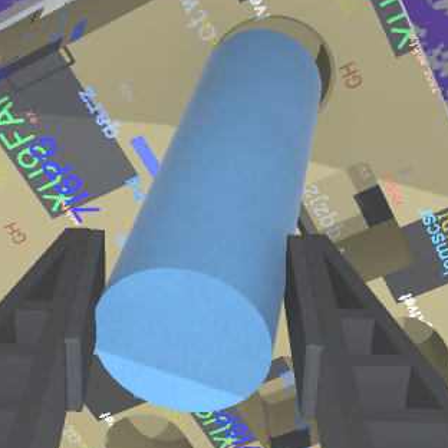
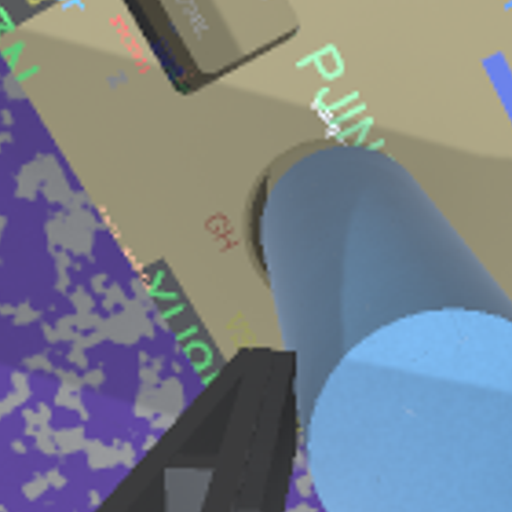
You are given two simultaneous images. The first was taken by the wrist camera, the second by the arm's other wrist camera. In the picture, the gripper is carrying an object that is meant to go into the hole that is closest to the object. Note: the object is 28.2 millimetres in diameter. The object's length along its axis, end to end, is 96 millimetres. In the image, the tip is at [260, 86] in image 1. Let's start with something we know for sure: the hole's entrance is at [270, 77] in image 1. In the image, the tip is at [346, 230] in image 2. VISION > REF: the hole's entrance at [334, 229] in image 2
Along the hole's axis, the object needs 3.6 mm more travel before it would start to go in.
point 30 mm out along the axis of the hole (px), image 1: [277, 134]
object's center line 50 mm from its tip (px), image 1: [227, 193]
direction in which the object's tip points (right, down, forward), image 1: [0.20, -0.54, 0.82]
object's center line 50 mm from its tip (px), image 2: [386, 315]
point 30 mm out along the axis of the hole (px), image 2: [319, 278]
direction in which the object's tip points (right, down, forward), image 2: [-0.14, -0.31, 0.94]
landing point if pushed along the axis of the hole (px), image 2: [347, 225]
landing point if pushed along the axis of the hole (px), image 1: [260, 80]

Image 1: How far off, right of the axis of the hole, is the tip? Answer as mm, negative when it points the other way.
-2.4

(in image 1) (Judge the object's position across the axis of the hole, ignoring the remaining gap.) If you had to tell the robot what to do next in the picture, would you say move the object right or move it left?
I'd say move it right.

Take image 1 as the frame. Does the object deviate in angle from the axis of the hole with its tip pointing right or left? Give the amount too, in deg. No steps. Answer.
right, 10 degrees

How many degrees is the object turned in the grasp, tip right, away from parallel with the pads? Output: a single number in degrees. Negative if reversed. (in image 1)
10
